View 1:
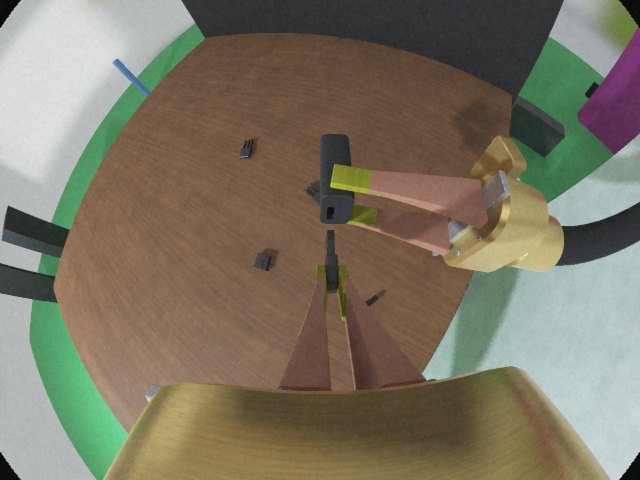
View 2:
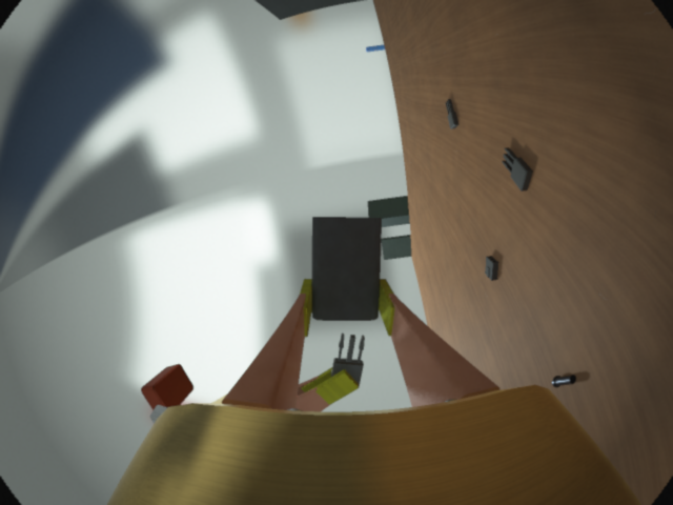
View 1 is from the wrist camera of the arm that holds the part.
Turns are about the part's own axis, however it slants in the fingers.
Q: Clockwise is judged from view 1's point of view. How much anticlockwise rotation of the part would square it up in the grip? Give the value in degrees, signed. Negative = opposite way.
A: 0

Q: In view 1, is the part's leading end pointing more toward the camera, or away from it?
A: away
